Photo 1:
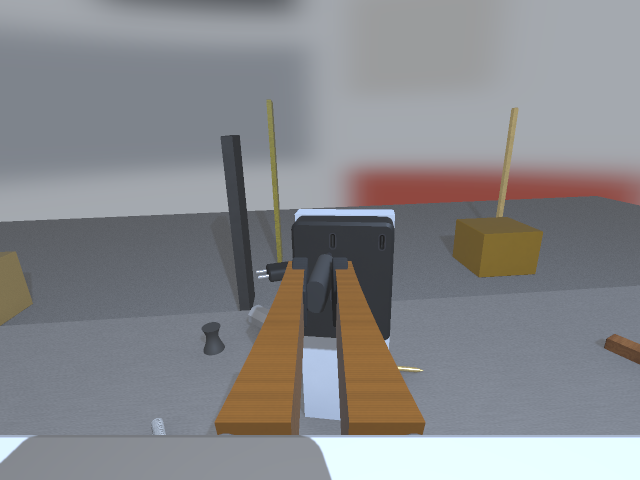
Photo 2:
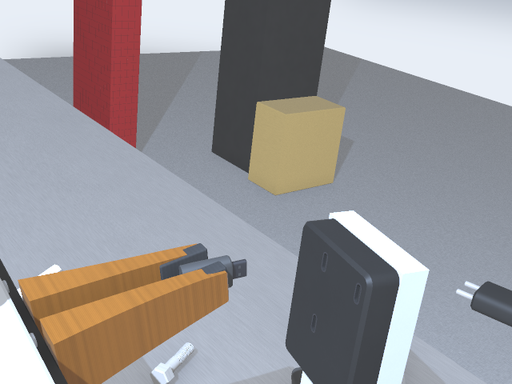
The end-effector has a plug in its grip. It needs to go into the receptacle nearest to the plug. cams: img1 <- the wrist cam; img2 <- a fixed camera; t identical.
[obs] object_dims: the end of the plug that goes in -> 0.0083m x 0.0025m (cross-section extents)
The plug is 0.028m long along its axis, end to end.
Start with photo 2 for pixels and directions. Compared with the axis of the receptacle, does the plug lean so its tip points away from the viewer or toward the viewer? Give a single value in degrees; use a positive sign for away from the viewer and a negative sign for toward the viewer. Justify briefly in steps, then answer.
If it were straight, the plug would be seen about 66° from end-on
It's seen about 74° from end-on
Its rear end leans 74 - 66 = 8° away from the viewer, so its tip points toward the viewer
Answer: -8
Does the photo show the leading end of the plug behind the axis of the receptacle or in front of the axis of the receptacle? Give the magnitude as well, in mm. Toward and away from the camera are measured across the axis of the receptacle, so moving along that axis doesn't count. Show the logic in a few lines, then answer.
Photo 2: tip at (246, 267), receptacle at (324, 262)
Photo 1: tip at (329, 260), receptacle at (332, 241)
Let g be the gap along the axis, d the offset away from photo 2's camera, and s the offset downward in photo 2
s ≈ -2.3 mm
In photo 2 it looks 32.6 mm out along the axis: 0.86 g + 0.51 d = 32.6
In photo 1 it looks 1.5 mm across the axis (right is positive): -0.61 d + 0.79 s = 1.5
Solving: g = 41.1 mm, d = -5.4 mm
Answer: 5.4 mm in front
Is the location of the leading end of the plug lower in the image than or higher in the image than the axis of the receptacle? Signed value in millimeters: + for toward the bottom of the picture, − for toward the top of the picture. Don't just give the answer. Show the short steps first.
Tip at (246, 267), receptacle at (324, 262)
Gap along the axis ≈ 41.1 mm
Pushed straight in, it lands at (329, 255)
Its miss has a component of 5.3 px toward the top of the picture
Scale that way ≈ 2.25 px/mm
Offset = 5.3 / 2.25 = 2.4 mm
Answer: -2.4
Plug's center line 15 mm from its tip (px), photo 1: (322, 278)
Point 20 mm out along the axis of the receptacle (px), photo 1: (328, 253)
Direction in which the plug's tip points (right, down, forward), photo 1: [0.21, -0.44, 0.88]
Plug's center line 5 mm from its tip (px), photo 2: (234, 270)
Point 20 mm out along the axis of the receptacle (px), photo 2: (285, 267)
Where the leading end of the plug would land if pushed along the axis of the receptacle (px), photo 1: (338, 232)
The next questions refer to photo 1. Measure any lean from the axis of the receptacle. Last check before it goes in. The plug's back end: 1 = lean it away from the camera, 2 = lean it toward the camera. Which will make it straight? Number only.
2
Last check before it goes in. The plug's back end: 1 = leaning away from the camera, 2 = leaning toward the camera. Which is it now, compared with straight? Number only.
1
